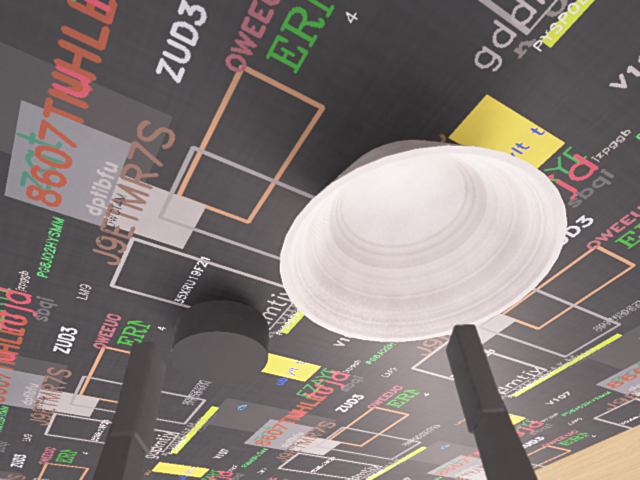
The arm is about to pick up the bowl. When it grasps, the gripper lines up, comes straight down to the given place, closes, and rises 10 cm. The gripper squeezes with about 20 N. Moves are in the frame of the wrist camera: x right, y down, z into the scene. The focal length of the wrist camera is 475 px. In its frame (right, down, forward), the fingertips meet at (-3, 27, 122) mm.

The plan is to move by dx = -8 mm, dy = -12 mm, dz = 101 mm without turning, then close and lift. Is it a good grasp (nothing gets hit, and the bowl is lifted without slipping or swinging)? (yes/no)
no
